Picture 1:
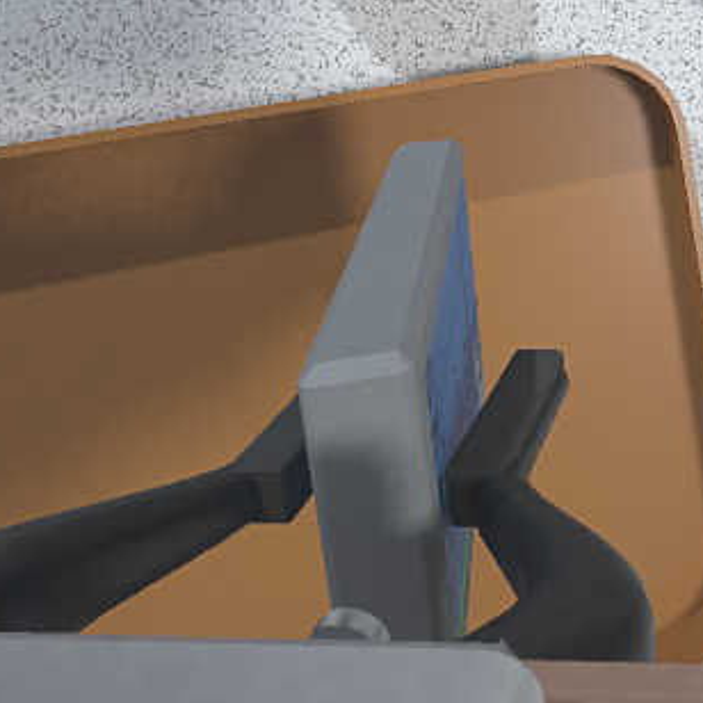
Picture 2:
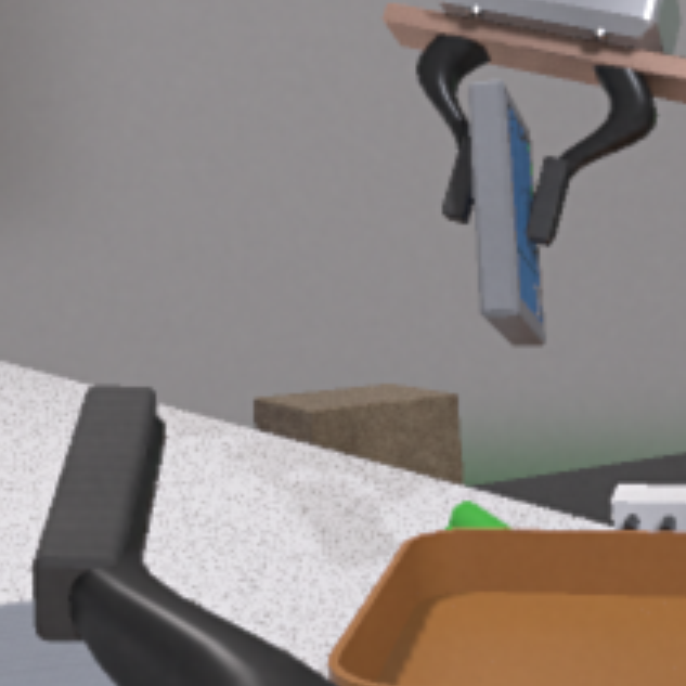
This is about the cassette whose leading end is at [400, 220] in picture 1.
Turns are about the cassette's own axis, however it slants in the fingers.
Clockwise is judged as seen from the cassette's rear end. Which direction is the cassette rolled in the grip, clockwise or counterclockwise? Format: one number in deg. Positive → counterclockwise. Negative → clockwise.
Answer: -18
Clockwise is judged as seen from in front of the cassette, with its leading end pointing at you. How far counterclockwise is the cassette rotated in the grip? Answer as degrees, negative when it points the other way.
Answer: +18
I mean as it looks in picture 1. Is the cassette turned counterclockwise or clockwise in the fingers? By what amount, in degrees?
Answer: counterclockwise, 18°
